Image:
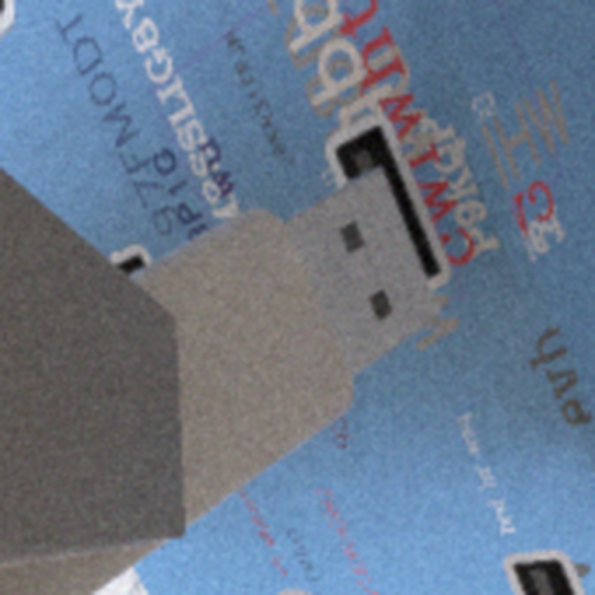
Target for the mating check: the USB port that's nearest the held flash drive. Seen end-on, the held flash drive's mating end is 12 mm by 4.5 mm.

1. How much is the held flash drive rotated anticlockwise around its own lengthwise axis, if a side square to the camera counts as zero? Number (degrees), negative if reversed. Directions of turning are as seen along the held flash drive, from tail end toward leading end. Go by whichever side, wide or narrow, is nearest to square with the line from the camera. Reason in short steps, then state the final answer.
Across its leading end, its midline runs from (360, 175) to (420, 321)
Square to the camera, that would run from (351, 180) to (429, 318)
So it's rolled about 9° clockwise
So: -9
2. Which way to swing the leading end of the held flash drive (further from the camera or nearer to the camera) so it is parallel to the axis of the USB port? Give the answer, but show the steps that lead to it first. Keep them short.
Leading end at (391, 249)
20 mm back along its center line: (215, 363)
If it were straight, that would be at (225, 364)
The difference has a component of 8.8 px further from the camera
At about 9.91 px/mm, that's 8.8 / 9.91 = 0.9 mm
Its tail end leans asin(0.9 / 20) = 3° that way, so its leading end points nearer to the camera
So: Further
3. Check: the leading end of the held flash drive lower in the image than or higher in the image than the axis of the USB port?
Lower
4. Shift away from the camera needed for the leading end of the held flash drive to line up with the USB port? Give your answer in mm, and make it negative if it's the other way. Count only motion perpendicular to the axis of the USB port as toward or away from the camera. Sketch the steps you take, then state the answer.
Leading end at (391, 249), USB port at (387, 210)
Gap along the axis ≈ 4.3 mm
Pushed straight in, it lands at (422, 228)
Its miss has a component of 21.1 px nearer to the camera
Scale that way ≈ 10.96 px/mm
Offset = 21.1 / 10.96 = 1.9 mm
So: 1.9
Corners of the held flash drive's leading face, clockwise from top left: (339, 185), (382, 164), (443, 314), (399, 328)
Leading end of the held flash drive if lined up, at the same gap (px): (356, 231)
